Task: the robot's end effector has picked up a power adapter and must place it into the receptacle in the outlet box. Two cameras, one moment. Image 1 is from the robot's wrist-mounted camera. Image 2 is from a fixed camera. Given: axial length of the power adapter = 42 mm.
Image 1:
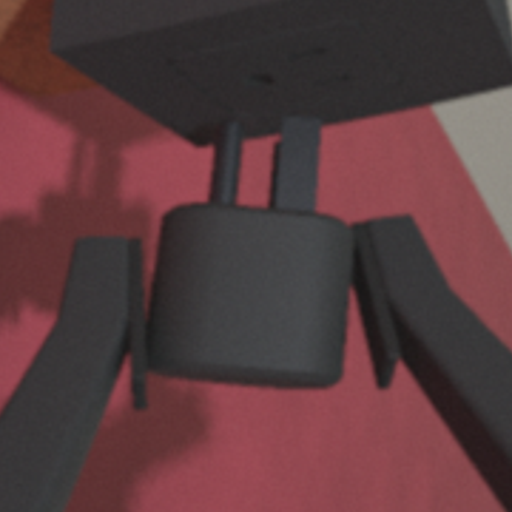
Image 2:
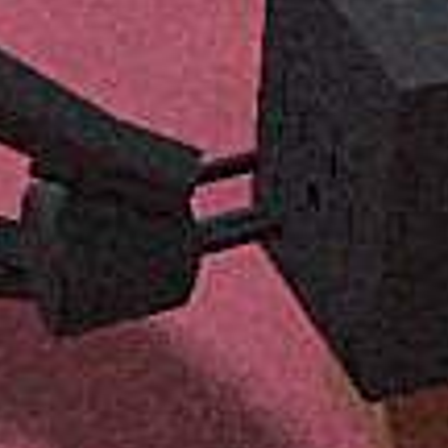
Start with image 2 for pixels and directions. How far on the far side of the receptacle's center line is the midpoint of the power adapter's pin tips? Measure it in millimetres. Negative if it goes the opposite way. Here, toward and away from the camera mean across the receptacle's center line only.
2.9

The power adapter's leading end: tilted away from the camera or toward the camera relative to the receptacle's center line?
toward

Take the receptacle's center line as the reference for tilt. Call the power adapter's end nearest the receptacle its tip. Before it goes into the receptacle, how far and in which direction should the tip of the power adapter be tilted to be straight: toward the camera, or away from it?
6° away from the camera

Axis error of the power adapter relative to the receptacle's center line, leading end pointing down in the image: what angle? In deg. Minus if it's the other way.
-2

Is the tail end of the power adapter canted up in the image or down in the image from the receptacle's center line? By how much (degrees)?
2° down

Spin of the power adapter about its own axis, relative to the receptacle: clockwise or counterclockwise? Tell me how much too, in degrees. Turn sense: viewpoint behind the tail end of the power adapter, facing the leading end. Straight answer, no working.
29° clockwise

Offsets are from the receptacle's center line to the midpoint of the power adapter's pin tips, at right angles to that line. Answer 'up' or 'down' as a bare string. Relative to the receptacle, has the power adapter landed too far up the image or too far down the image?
down

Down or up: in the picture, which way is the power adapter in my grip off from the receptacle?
down
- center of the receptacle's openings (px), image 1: (289, 74)
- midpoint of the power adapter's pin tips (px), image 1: (266, 127)
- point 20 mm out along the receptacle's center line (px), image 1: (294, 188)
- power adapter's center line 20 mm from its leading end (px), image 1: (255, 243)
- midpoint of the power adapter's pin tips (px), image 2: (267, 203)
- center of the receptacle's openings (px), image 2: (315, 171)
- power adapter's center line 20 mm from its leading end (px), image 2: (159, 232)
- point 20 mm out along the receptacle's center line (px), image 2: (209, 195)
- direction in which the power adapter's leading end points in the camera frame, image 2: [0.96, -0.27, 0.10]
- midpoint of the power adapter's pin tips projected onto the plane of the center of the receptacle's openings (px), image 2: (313, 192)
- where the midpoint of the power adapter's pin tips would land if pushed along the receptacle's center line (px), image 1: (265, 79)

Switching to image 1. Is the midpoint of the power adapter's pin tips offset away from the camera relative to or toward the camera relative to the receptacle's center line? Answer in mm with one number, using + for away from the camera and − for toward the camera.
1.8
